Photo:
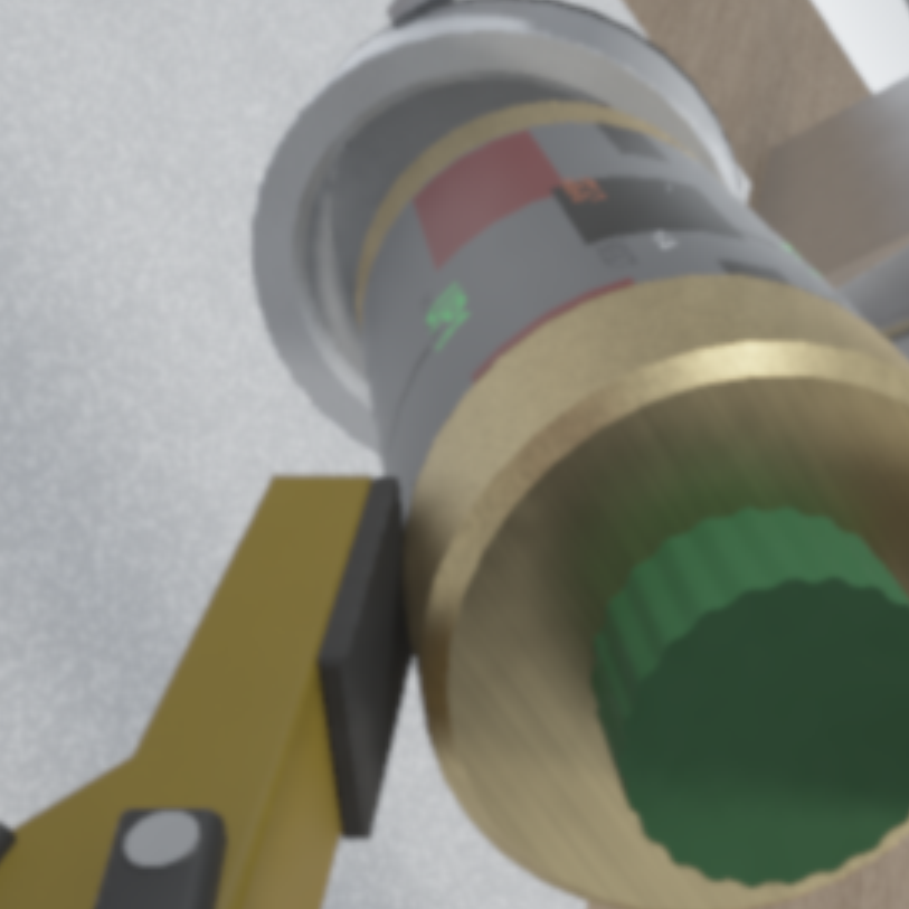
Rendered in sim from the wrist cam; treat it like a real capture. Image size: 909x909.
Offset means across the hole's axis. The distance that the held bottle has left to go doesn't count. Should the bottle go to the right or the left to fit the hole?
It should go to the left.
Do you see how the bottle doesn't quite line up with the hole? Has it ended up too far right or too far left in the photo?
It's ended up too far right.
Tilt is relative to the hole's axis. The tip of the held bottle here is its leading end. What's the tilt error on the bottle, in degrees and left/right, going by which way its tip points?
13° left
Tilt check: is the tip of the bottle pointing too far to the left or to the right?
left
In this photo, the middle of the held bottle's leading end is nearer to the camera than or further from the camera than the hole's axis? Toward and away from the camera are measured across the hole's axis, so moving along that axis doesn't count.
nearer
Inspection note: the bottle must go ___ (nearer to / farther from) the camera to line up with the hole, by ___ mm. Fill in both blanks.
Farther from, 3 mm
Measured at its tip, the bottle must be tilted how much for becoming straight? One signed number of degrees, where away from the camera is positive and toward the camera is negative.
-8°
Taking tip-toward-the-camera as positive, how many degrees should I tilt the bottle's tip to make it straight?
8 degrees
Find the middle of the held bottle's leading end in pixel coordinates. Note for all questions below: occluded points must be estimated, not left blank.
(552, 288)
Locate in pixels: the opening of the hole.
(498, 271)
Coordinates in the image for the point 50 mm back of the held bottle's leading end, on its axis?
(626, 425)
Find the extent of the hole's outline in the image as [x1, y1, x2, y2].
[304, 83, 691, 444]
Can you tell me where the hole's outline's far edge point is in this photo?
(451, 437)
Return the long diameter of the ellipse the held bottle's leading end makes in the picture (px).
358 px
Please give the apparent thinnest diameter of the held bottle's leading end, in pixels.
333 px
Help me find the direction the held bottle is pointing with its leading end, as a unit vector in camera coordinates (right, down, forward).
[-0.25, -0.28, 0.93]
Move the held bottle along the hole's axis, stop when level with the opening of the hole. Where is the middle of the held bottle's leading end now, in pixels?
(556, 270)
